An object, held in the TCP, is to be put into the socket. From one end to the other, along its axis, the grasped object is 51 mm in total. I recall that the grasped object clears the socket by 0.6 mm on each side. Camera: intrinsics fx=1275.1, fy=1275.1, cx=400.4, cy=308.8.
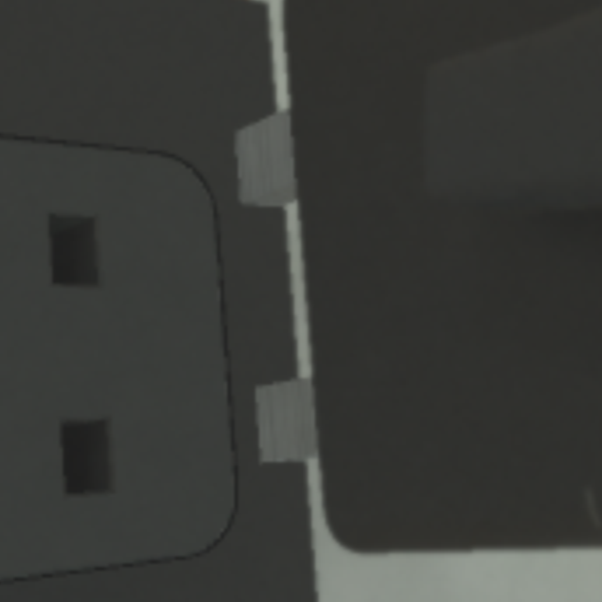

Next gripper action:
It's lined up and straight, so guide it straight in.
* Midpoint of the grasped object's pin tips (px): [264, 296]
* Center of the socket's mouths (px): [81, 351]
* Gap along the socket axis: 34.0 mm
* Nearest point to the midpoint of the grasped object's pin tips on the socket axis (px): [264, 299]
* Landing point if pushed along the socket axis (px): [81, 349]
